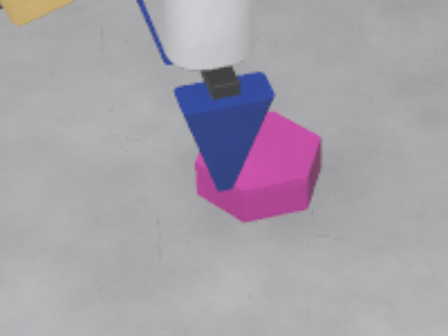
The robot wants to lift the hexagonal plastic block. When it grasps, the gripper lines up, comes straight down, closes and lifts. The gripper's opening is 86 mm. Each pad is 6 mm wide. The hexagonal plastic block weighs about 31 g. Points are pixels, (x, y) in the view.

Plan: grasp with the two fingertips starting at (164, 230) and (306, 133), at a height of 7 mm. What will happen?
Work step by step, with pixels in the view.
Way in: clear.
The fingers overlap it by 11 mm from their tips.
Width at the pads: 47 mm
Once gripped, the pads press on it head-on.
Weight: about 31 g
Center of mass: (259, 165), 2 mm horizontally from the middle of where it's gripped
The pads can hold that.
Answer: It's held firmly, and lifts cleanly.
